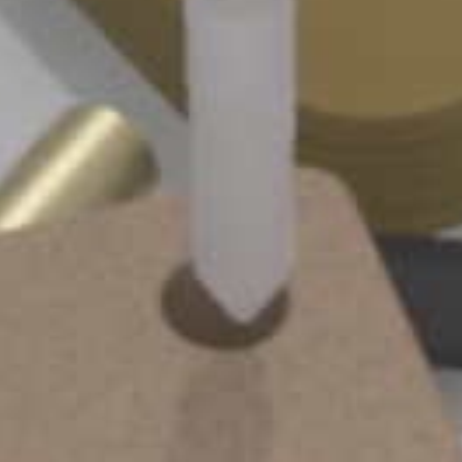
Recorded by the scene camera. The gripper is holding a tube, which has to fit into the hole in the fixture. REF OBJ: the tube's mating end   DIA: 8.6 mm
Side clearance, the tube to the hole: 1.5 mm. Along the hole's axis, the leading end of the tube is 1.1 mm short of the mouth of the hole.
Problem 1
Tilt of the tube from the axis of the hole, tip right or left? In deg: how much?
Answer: Right, 0.7°

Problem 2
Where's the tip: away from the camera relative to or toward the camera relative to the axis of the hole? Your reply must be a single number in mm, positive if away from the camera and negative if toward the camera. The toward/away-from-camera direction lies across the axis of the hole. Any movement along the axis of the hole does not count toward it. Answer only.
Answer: -2.7

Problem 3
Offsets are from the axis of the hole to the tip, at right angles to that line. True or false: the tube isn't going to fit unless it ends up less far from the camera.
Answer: False

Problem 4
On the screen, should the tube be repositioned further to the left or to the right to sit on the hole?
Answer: It should be repositioned further to the left.

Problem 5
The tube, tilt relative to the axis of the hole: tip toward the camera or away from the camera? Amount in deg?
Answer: Away, 4.2°

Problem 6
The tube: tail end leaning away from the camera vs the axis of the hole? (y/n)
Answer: No
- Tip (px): (243, 312)
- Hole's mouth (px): (224, 297)
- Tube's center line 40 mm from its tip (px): (240, 15)
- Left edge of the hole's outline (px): (160, 296)
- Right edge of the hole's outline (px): (288, 299)
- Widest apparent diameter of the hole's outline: 128 px
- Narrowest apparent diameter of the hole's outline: 97 px
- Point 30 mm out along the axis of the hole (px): (226, 62)
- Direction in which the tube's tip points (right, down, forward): [-0.09, 0.50, 0.86]
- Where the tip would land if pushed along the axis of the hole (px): (242, 320)
